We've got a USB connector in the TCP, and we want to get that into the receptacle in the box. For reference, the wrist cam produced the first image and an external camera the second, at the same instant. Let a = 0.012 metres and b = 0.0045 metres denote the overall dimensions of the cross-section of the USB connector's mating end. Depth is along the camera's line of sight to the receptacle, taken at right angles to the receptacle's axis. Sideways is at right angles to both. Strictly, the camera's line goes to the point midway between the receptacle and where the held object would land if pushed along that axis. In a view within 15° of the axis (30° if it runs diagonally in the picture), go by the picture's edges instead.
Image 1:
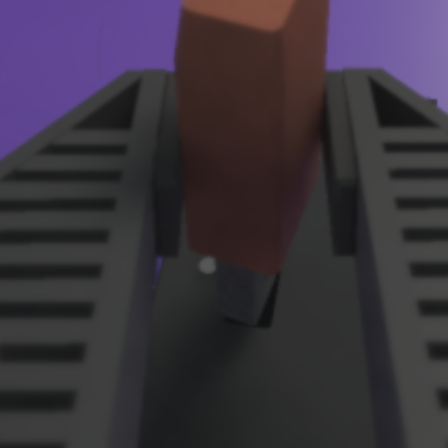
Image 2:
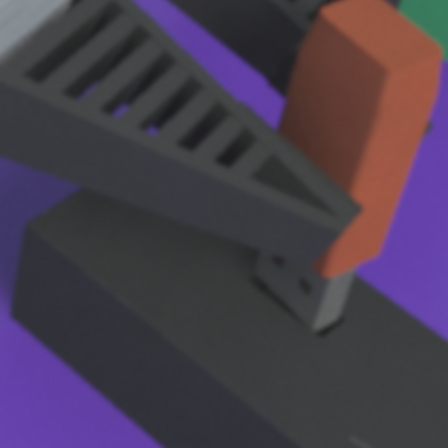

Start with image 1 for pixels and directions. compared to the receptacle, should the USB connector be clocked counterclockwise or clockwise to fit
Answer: counterclockwise

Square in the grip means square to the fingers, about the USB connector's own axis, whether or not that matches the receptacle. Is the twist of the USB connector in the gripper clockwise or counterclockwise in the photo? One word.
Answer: clockwise

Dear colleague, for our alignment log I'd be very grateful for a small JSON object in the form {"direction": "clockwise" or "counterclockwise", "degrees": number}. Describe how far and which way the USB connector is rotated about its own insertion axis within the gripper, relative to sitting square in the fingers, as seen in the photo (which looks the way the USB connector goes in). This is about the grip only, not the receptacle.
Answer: {"direction": "clockwise", "degrees": 20.3}

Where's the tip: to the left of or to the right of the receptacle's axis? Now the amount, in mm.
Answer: 0.1 mm left

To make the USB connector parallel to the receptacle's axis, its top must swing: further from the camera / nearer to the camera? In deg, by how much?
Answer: 0.3° further
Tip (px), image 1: [255, 274]
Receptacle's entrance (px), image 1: [256, 274]
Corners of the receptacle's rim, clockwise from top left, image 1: [243, 223], [288, 229], [270, 329], [222, 322]
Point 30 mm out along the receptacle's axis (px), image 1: [254, 93]
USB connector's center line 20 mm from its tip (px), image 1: [255, 160]
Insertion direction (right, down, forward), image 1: [0.01, 0.73, 0.68]
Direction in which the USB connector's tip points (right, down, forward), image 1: [0.00, 0.73, 0.68]
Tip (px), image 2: [295, 295]
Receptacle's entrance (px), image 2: [295, 299]
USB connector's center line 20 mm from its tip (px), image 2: [329, 188]
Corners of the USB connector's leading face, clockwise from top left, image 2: [252, 271], [278, 260], [338, 320], [312, 333]
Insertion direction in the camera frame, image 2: [-0.08, 0.75, 0.65]
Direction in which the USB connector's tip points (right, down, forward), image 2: [-0.07, 0.75, 0.65]
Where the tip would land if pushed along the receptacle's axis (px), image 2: [294, 298]
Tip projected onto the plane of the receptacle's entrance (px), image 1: [255, 276]
